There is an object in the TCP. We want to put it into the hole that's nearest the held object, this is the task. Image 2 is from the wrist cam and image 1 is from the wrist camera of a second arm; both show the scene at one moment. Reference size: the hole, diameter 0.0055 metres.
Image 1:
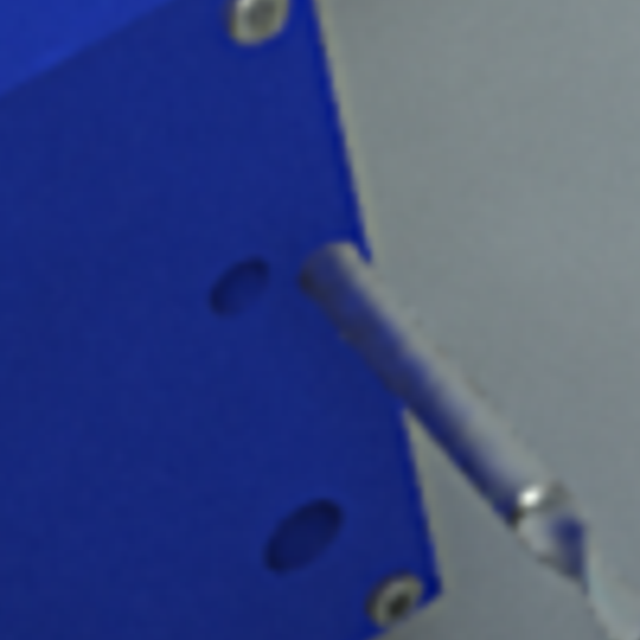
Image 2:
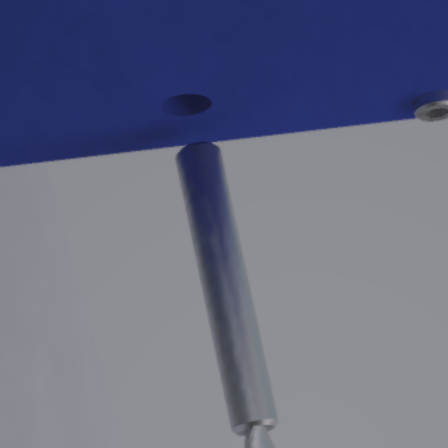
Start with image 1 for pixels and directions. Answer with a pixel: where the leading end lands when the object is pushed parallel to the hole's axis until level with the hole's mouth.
(305, 245)
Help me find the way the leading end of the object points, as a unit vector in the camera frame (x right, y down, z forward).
[-0.59, -0.58, 0.56]
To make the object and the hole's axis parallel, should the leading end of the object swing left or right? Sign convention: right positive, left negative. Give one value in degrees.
-2
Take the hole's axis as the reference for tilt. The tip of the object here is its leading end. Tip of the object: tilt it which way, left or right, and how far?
2° to the left
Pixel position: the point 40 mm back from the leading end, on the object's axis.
(597, 574)
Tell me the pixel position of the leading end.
(325, 265)
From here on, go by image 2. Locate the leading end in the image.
(197, 150)
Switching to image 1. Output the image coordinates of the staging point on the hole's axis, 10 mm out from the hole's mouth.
(312, 365)
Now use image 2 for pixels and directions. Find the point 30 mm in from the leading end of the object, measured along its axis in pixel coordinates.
(251, 406)
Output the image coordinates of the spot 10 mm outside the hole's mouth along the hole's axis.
(196, 195)
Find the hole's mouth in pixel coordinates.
(186, 105)
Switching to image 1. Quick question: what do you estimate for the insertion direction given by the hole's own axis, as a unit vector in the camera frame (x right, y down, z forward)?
[-0.64, -0.61, 0.47]
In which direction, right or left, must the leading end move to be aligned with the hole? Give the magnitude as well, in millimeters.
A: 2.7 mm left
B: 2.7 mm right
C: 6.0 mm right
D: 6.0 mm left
D
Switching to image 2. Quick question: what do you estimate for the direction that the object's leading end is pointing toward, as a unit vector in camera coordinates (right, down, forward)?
[-0.21, -0.97, 0.16]
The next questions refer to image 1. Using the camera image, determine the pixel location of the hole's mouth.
(239, 288)
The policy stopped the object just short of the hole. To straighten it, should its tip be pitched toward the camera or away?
Its tip should be pitched toward the camera.
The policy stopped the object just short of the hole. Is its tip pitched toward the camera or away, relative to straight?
Its tip is pitched away from the camera.
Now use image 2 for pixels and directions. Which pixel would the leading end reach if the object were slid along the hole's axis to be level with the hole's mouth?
(194, 127)
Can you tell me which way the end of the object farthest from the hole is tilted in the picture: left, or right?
Right
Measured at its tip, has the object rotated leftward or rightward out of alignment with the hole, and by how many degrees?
Leftward, 5°
